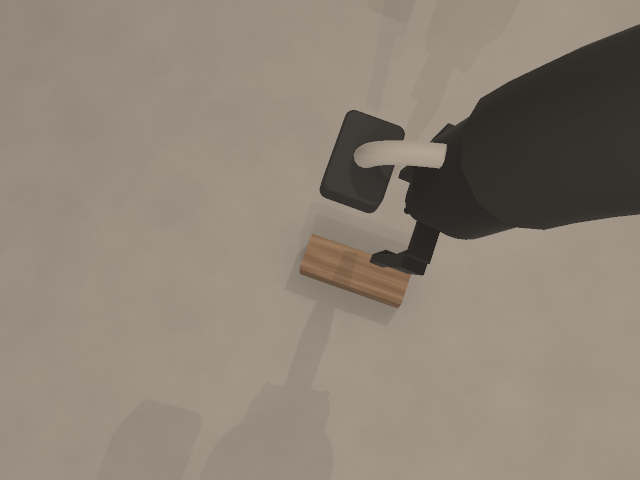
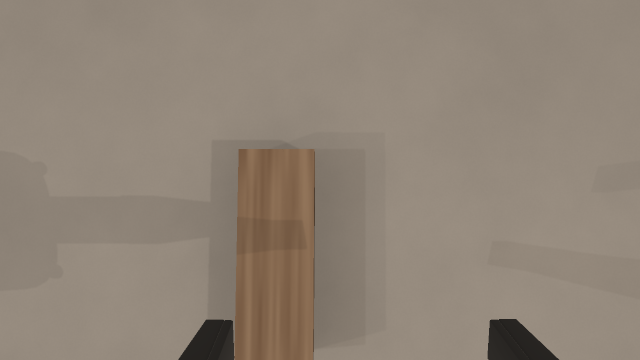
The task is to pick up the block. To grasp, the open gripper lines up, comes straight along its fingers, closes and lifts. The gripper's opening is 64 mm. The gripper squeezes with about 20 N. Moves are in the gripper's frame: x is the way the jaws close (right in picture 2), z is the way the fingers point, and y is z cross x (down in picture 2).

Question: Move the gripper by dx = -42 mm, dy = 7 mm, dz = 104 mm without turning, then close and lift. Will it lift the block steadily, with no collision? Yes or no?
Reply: Yes

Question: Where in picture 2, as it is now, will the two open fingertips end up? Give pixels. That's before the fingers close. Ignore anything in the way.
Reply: (184, 240) and (320, 239)

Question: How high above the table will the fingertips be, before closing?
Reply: 12 mm
